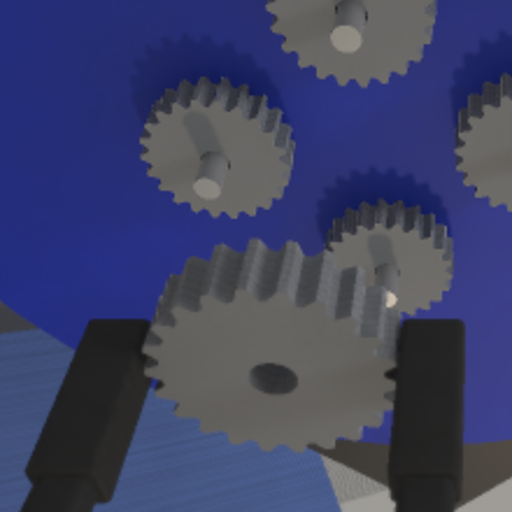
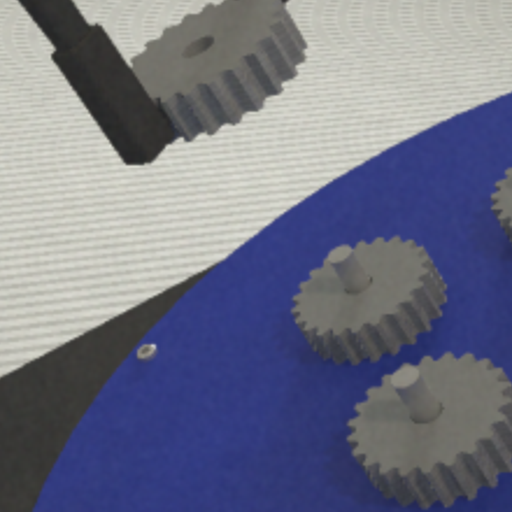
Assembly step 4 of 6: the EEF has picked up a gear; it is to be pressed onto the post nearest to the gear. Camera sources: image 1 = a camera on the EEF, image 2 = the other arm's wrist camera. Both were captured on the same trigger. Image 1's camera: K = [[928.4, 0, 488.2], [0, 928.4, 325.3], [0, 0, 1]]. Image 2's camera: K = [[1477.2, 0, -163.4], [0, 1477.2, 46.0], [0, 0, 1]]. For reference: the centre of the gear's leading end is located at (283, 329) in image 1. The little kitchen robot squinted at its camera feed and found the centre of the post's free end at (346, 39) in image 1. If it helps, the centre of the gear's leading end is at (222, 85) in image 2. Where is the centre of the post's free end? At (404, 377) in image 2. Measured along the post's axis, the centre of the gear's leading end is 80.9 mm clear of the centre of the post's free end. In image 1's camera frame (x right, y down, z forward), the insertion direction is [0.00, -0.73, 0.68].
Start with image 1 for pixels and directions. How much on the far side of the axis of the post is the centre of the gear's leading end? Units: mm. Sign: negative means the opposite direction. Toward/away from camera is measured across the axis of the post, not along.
1.9
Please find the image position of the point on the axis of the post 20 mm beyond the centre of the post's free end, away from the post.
(335, 93)
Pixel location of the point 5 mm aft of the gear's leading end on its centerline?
(278, 354)
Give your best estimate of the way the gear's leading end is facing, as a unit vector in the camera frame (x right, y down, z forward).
[0.00, -0.73, 0.68]
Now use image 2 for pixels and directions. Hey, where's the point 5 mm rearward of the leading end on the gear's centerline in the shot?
(210, 66)
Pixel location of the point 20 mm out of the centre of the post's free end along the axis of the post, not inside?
(361, 307)
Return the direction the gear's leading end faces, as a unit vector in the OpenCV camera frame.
[0.56, 0.79, 0.26]
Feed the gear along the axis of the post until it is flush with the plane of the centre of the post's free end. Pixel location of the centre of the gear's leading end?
(408, 381)
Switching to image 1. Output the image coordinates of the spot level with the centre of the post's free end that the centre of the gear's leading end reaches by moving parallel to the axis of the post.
(341, 46)
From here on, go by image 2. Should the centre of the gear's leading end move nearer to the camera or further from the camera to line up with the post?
Further
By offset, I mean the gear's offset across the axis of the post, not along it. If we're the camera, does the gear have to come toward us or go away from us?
away from us
